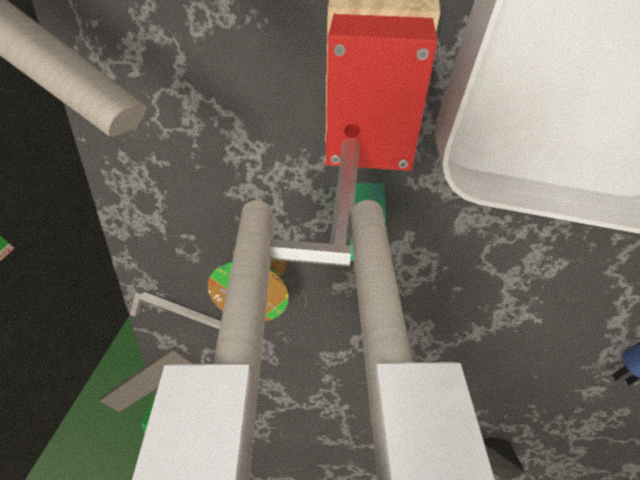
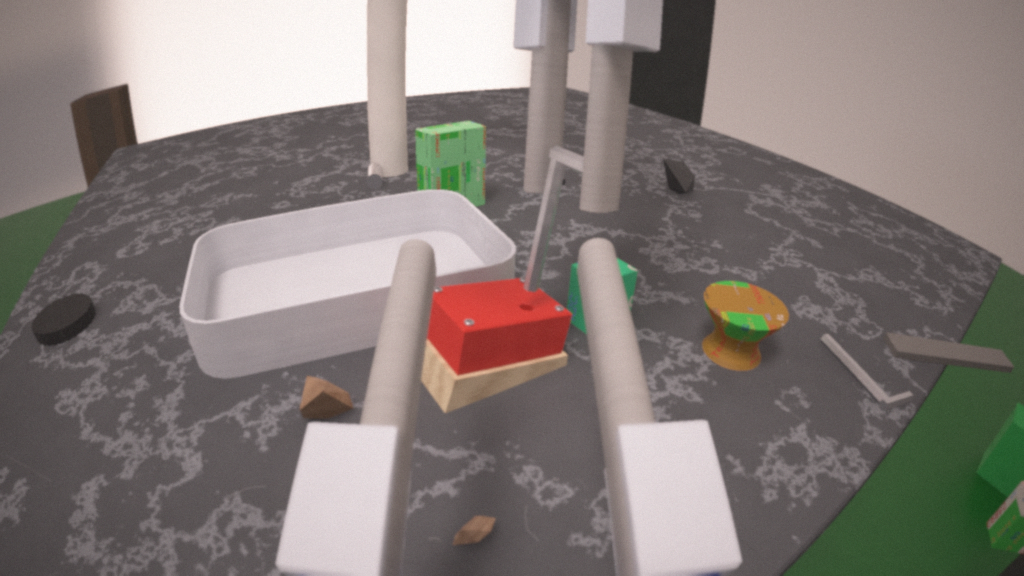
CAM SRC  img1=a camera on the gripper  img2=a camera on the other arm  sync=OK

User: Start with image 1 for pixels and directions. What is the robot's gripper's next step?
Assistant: It's lined up and straight, so guide it straight in.

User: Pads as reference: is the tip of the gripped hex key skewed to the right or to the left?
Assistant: Right
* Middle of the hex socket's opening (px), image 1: [352, 131]
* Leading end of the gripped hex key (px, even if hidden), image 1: [351, 143]
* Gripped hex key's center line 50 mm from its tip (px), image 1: [344, 210]
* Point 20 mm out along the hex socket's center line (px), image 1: [349, 154]
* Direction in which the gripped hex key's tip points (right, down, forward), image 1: [0.11, -0.72, 0.68]
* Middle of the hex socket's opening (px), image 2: [526, 306]
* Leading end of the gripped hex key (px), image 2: [530, 289]
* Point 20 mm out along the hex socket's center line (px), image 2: [534, 274]
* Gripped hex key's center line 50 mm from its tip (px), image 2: [549, 202]
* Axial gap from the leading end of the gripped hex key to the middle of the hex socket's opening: 10.6 mm
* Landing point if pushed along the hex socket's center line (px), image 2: [526, 306]
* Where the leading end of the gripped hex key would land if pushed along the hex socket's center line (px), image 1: [352, 131]
